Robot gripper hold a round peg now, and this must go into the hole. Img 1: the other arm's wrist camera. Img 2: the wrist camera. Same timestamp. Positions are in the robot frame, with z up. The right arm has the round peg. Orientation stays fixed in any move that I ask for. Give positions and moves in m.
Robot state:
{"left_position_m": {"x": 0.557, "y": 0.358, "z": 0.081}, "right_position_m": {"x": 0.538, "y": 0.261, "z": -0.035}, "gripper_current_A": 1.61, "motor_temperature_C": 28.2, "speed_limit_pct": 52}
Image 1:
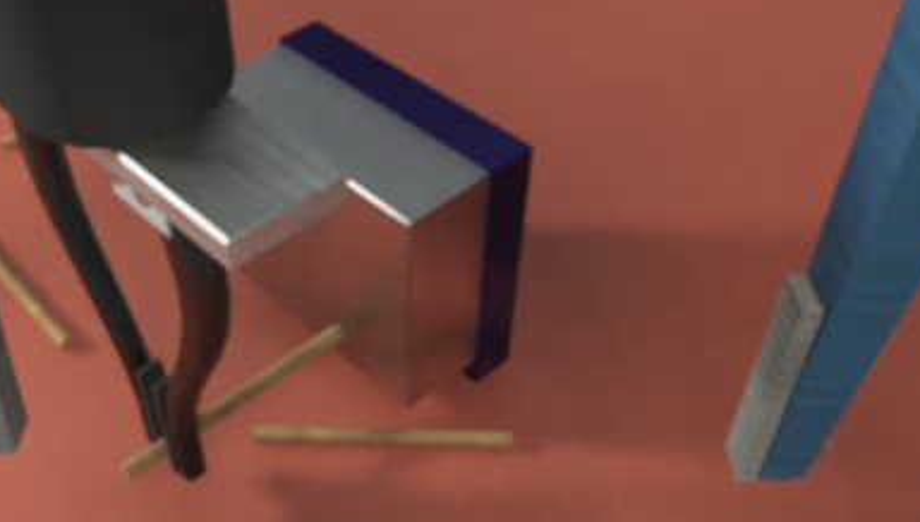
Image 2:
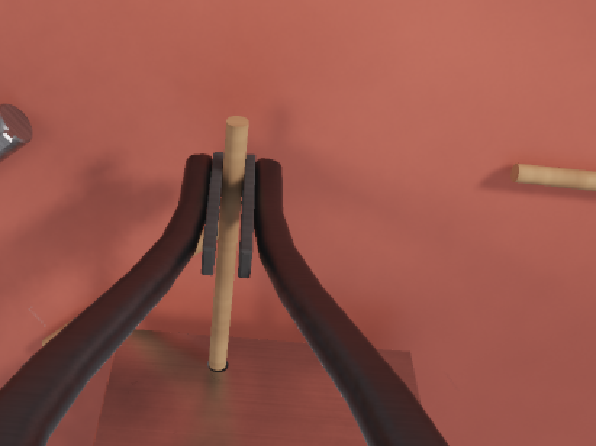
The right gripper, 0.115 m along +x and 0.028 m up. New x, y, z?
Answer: {"x": 0.653, "y": 0.261, "z": -0.007}
